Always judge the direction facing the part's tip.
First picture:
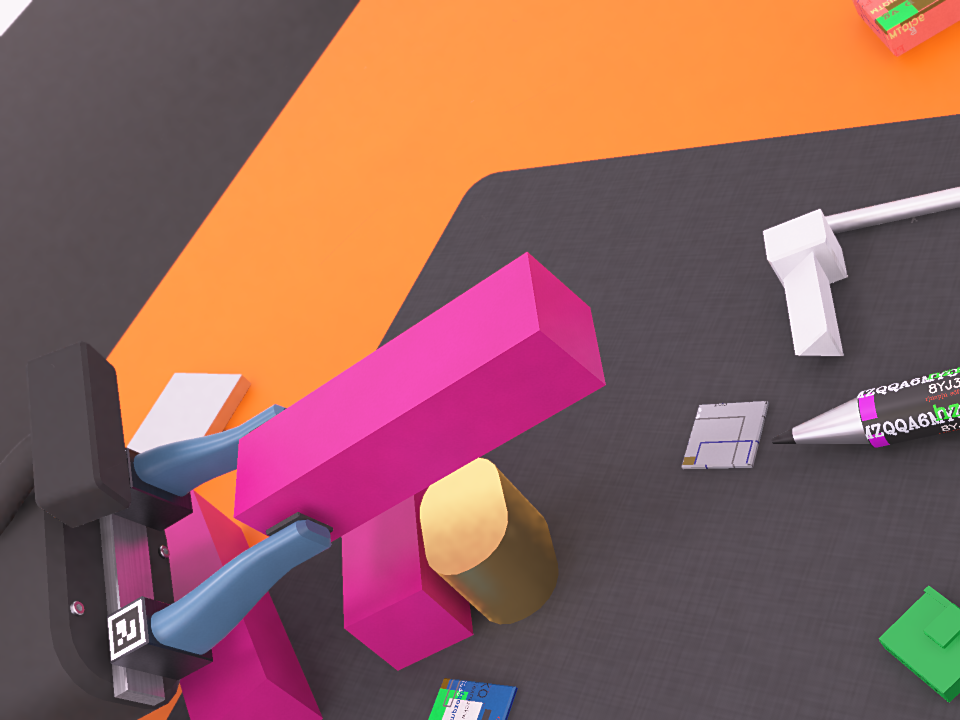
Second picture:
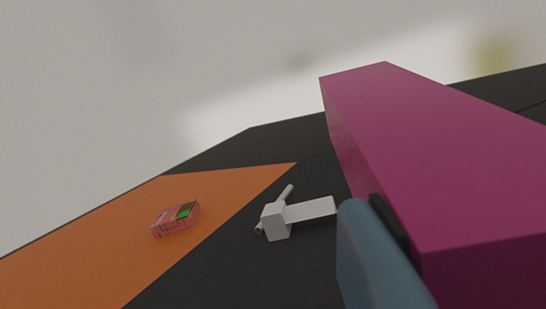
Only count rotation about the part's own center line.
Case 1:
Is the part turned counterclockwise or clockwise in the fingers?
clockwise
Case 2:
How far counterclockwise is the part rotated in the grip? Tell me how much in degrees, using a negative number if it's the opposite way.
-11.9
